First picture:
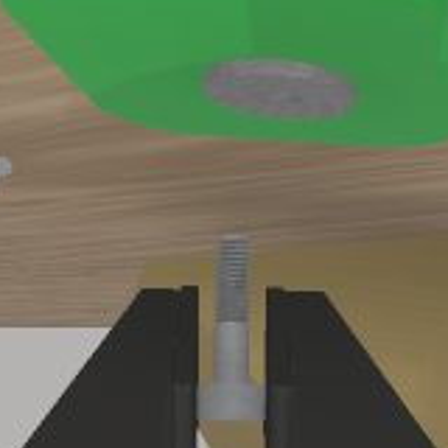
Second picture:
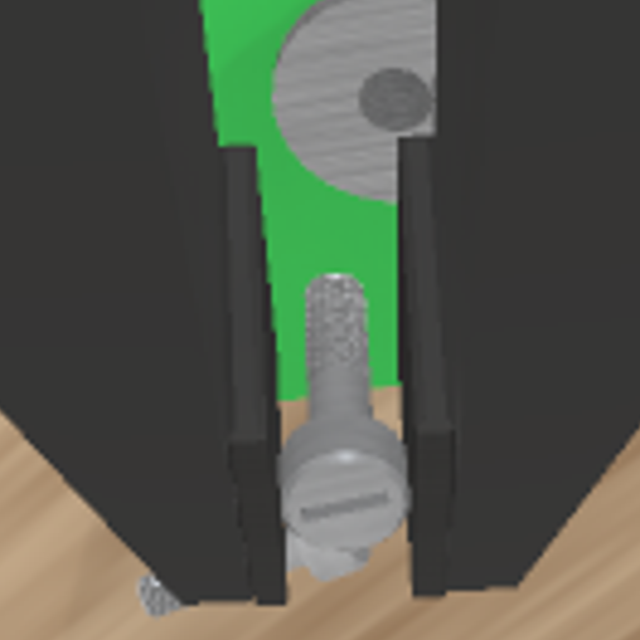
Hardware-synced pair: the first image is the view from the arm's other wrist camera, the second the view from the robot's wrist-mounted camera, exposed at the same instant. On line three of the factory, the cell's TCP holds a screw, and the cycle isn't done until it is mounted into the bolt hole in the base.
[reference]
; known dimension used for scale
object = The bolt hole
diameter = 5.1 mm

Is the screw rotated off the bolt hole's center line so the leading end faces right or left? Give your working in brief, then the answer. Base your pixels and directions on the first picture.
Leading end at (233, 238)
20 mm back along its center line: (231, 418)
If it were straight, that would be at (213, 417)
The difference has a component of 17.5 px right
At about 9.13 px/mm, that's 17.5 / 9.13 = 1.9 mm
Its back end leans asin(1.9 / 20) = 5° that way, so its leading end points left
Answer: left

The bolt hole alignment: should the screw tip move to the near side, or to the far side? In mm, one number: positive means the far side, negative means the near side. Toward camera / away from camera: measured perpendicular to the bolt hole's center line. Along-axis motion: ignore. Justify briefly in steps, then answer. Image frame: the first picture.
The first picture: leading end at (233, 238), bolt hole at (279, 98)
The second picture: leading end at (334, 295), bolt hole at (395, 100)
Let g be the gap along the axis, d the offset away from the first picture's camera, and s the offset to the right in the first picture
s ≈ -3.3 mm
In the first picture it looks 16.1 mm out along the axis: 0.96 g + 0.28 d = 16.1
In the second picture it looks 12.7 mm out along the axis: 0.54 g + 0.84 d - 0.08 s = 12.7
Solving: g = 15.3 mm, d = 5.0 mm
Answer: -5.0

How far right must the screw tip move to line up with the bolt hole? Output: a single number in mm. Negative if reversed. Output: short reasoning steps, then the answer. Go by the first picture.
Leading end at (233, 238), bolt hole at (279, 98)
Gap along the axis ≈ 15.3 mm
Pushed straight in, it lands at (248, 106)
Its miss has a component of 29.7 px left
Scale that way ≈ 8.94 px/mm
Offset = 29.7 / 8.94 = 3.3 mm
Answer: +3.3
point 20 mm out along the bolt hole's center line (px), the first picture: (259, 276)
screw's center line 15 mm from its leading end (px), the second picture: (342, 447)
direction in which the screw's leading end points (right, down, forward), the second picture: [-0.02, -0.64, 0.76]
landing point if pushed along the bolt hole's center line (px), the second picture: (348, 161)

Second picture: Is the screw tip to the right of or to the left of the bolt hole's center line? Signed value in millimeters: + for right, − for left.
-2.8

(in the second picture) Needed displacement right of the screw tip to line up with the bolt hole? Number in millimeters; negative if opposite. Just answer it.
+2.8

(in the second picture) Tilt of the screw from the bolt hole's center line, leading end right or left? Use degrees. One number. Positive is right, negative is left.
-5

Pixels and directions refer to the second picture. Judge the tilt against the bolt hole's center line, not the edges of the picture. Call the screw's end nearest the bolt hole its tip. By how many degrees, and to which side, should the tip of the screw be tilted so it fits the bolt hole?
5° to the right

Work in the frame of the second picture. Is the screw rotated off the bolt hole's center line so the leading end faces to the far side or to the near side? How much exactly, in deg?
far side, 1 degree
